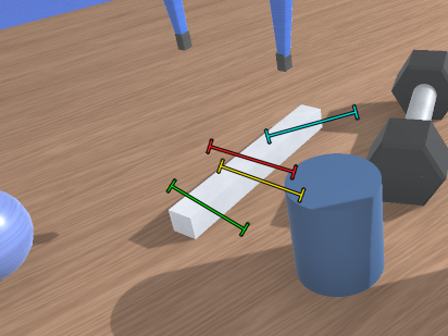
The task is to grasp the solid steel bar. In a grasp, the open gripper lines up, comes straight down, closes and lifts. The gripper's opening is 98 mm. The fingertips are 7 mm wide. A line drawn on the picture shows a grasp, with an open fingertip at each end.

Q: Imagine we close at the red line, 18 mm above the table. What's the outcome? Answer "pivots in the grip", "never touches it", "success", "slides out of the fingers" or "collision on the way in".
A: success
